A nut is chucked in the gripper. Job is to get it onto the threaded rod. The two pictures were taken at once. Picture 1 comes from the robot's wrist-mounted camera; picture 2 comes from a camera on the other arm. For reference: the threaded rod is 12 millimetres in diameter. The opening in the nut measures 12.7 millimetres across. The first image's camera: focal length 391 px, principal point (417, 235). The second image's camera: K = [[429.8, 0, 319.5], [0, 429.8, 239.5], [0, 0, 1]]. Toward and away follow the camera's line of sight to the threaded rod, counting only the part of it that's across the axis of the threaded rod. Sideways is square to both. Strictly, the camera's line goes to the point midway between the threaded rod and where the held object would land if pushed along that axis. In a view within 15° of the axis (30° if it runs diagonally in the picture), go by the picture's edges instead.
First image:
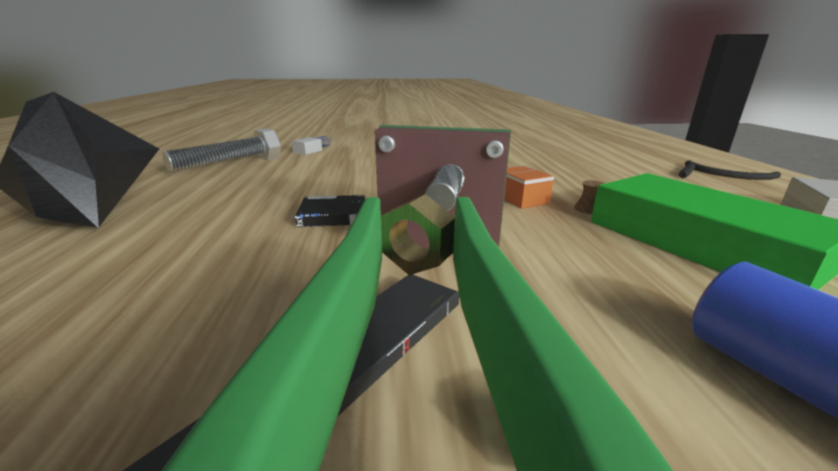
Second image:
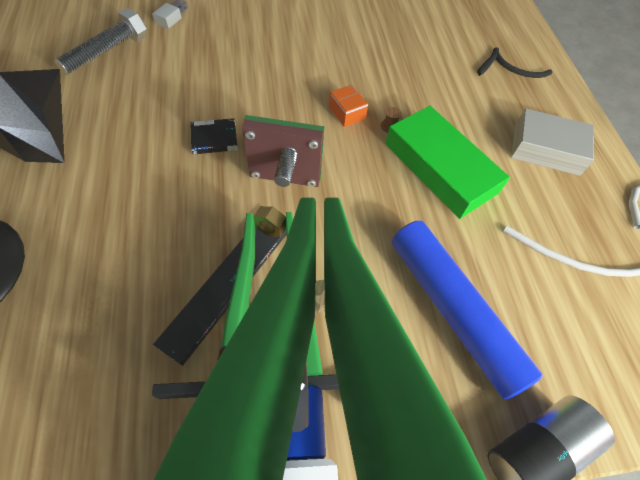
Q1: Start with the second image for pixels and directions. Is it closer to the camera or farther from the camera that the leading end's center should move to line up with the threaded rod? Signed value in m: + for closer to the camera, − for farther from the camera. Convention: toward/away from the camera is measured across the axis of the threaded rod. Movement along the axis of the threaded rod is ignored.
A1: -0.0002

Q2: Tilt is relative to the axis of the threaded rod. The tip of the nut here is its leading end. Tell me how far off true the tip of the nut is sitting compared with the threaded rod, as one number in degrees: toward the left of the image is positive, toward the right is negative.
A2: -15°

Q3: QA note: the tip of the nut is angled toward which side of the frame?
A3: Right

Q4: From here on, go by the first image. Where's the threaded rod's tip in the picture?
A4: (440, 198)

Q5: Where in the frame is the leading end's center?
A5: (425, 228)

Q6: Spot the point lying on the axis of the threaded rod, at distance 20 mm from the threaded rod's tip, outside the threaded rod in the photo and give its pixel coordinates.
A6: (430, 218)

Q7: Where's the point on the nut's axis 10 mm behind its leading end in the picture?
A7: (409, 240)

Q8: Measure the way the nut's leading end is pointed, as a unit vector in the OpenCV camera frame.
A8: [0.47, -0.35, 0.81]

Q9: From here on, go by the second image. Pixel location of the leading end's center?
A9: (273, 215)

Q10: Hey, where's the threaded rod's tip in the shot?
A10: (281, 182)

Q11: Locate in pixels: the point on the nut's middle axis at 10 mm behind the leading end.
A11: (266, 227)

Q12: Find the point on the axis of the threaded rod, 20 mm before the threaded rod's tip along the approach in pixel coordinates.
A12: (276, 205)

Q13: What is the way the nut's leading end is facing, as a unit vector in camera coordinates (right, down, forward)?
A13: [0.41, -0.77, 0.49]

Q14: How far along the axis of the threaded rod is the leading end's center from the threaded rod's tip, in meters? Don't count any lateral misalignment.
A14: 0.0286 m

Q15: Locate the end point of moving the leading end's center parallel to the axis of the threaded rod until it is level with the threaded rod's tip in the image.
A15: (282, 182)

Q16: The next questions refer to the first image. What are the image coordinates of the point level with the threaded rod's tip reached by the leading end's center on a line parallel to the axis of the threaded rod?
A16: (440, 197)
